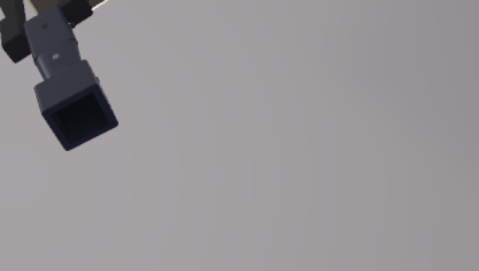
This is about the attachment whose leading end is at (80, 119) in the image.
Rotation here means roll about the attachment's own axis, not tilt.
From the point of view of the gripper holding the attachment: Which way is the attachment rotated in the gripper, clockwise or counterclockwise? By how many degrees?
Counterclockwise, 5°
